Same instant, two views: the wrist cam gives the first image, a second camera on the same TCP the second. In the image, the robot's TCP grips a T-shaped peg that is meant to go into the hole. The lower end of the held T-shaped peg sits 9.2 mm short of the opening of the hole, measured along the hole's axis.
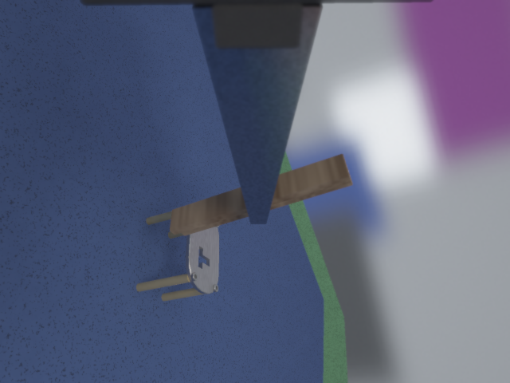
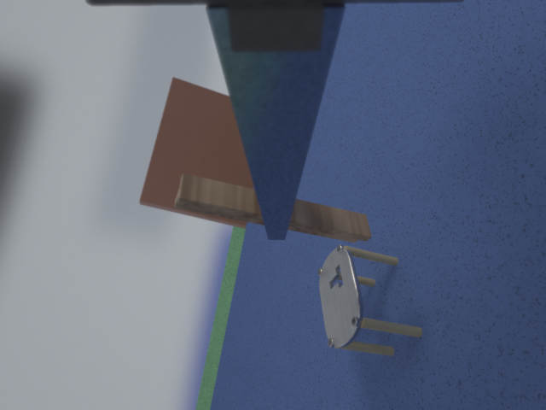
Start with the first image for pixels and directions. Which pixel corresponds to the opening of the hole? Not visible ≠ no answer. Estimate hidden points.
(204,259)

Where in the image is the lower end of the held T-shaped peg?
(177,226)

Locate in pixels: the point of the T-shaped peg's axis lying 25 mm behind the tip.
(220,213)

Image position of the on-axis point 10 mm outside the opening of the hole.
(218,256)

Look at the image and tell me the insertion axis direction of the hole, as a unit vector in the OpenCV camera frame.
[-0.92, 0.25, 0.31]

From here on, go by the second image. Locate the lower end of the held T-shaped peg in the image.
(362,232)

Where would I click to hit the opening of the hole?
(335,280)

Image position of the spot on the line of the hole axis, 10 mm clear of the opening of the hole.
(319,276)

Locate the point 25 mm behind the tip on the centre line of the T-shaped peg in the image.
(316,223)

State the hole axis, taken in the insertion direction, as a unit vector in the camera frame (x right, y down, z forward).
[0.93, 0.24, 0.29]

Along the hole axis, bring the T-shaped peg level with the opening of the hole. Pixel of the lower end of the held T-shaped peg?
(378,236)

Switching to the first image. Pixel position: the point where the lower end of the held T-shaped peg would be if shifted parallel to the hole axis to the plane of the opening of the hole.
(162,230)

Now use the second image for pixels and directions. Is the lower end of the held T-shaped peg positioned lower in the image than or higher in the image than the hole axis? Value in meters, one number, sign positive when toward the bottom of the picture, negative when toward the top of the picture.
-0.0271

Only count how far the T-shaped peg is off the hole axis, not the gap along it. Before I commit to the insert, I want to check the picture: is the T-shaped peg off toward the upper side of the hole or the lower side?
It's off toward the upper side in the picture.

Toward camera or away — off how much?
32.8 mm toward the camera.

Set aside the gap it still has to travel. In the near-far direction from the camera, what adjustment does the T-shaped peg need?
Move it farther from the camera.

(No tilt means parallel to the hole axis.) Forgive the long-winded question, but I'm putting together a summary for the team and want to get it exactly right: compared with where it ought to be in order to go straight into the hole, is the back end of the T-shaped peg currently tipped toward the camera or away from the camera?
Toward

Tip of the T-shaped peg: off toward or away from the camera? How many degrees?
Away, 2.2°

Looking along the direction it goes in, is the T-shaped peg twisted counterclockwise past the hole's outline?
No.
